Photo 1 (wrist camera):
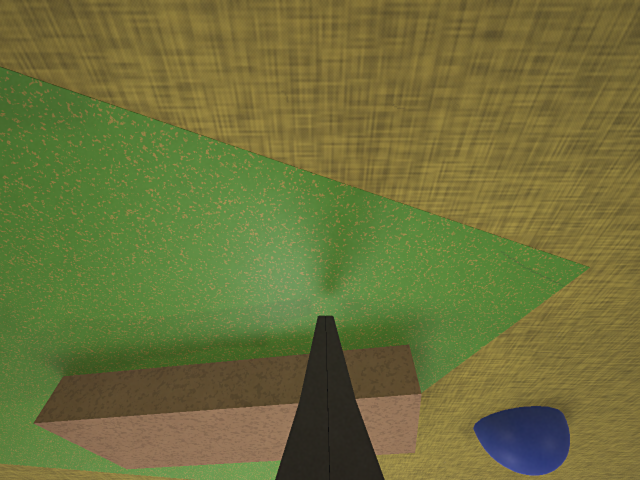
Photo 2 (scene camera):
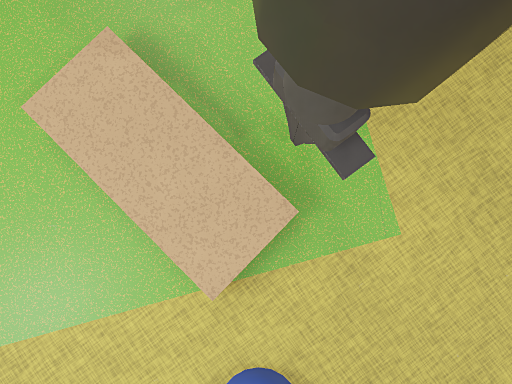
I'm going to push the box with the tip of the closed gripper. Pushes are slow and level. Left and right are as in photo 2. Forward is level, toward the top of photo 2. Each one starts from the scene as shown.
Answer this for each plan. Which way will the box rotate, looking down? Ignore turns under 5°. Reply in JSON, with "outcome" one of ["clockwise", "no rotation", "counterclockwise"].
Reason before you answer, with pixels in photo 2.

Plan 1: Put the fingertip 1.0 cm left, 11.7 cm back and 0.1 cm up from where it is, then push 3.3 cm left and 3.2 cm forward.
Center of mass: (162, 161)
Path: (287, 284) to (245, 243)
The line of the push goes through the center of mass.
That leaves almost no lever to turn it.
Answer: {"outcome": "no rotation"}

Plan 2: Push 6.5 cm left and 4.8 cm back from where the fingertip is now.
Center of mass: (162, 161)
Path: (298, 139) to (219, 197)
Looking along the push, its line passes 5.0 cm left of the center of mass.
Pushing on the left turns it clockwise.
Answer: {"outcome": "clockwise"}

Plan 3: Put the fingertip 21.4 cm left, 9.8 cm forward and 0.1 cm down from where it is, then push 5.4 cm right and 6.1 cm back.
Center of mass: (162, 161)
Path: (46, 27) to (105, 95)
The line of the push goes through the center of mass.
That leaves almost no lever to turn it.
Answer: {"outcome": "no rotation"}
